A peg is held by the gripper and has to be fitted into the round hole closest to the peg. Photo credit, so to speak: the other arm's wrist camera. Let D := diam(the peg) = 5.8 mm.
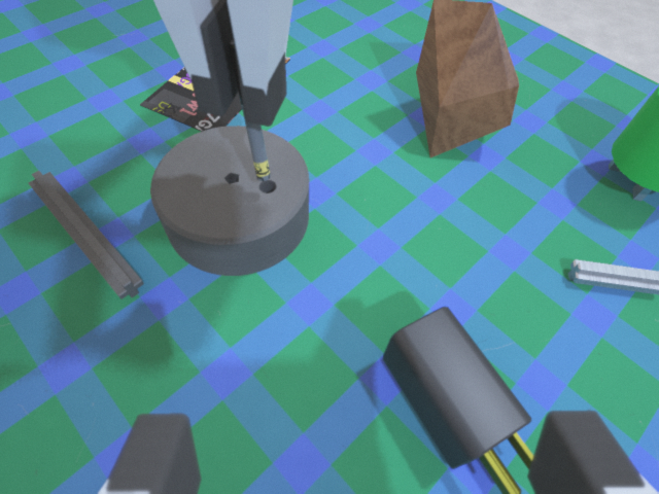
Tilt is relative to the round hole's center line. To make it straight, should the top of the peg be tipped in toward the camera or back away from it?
It should be tipped 12 degrees in toward the camera.

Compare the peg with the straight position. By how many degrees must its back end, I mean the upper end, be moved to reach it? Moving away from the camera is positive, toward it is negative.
-12°

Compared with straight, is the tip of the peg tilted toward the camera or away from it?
The tip is tilted 12° toward the camera.

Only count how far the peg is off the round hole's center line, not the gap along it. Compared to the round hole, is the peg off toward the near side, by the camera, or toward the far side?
Toward the near side, 5 mm.

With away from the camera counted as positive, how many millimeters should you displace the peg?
5 mm

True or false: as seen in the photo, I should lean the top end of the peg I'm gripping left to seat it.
False

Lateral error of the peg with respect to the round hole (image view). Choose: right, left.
Left
